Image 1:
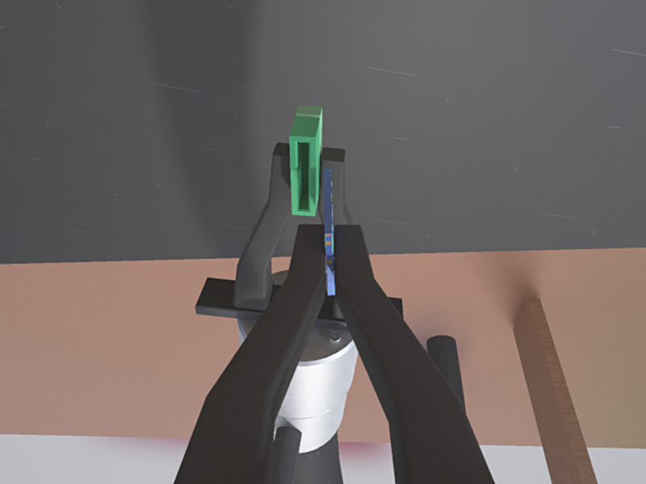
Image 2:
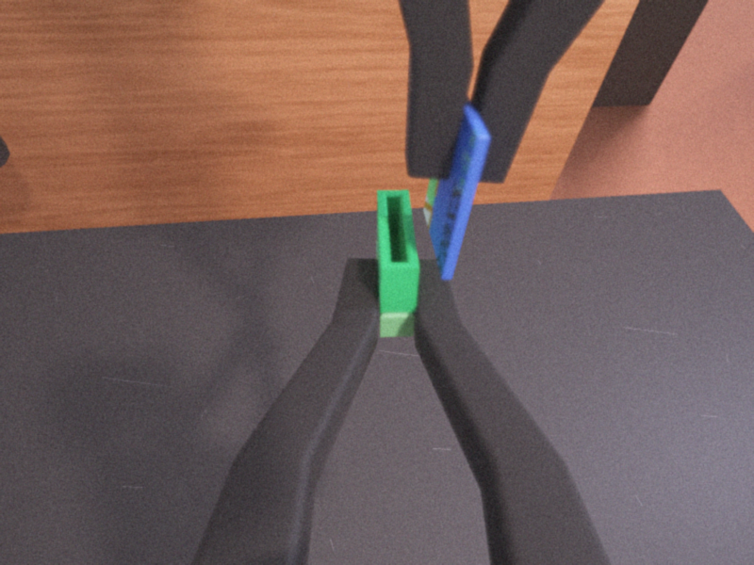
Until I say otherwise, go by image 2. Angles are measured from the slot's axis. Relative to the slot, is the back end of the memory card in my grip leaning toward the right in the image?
Yes
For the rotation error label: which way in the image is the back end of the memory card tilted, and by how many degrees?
Right, 5°
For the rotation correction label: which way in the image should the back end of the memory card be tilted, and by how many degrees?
Left, 5°
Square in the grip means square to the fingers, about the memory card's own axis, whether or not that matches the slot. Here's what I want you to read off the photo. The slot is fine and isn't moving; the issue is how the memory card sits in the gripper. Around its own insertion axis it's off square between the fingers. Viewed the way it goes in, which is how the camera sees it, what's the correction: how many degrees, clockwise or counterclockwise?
4 degrees clockwise
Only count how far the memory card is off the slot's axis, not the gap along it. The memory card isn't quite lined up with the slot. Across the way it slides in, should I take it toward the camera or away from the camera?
away
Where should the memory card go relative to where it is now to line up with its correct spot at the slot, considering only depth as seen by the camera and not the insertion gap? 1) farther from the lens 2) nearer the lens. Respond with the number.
1
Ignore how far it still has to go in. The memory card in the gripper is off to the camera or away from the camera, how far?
To the camera, 5.9 mm.
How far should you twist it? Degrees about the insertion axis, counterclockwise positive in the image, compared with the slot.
-4
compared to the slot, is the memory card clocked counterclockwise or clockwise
counterclockwise
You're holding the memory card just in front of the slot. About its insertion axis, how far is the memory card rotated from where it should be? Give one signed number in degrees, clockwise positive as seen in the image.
-4°
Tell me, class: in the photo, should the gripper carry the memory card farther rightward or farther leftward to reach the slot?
It should carry it farther leftward.
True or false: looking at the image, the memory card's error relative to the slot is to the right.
True
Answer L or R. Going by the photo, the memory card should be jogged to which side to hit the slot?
L
